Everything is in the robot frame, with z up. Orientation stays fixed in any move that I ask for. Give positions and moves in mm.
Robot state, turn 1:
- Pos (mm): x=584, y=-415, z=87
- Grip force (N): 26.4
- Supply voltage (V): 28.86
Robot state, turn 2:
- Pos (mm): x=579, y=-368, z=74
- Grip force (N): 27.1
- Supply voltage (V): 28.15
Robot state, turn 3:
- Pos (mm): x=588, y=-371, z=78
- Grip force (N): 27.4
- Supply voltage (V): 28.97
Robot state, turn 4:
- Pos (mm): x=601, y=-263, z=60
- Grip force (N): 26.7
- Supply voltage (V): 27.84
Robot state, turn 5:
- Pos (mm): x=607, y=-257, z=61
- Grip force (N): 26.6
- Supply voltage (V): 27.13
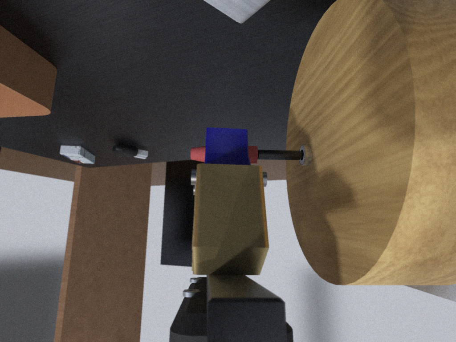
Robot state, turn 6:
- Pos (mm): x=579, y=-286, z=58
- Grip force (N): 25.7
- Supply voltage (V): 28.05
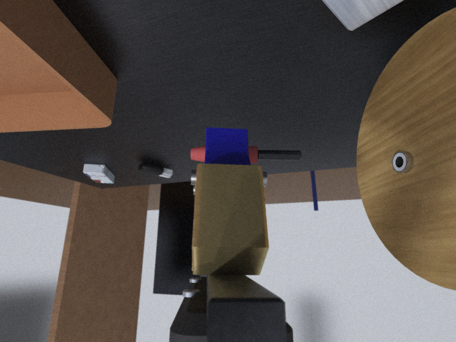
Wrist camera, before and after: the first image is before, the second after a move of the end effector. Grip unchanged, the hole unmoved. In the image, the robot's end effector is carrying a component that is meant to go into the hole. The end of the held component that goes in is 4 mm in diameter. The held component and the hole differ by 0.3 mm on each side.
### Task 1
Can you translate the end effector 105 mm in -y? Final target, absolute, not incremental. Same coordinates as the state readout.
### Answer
x=579, y=-391, z=58
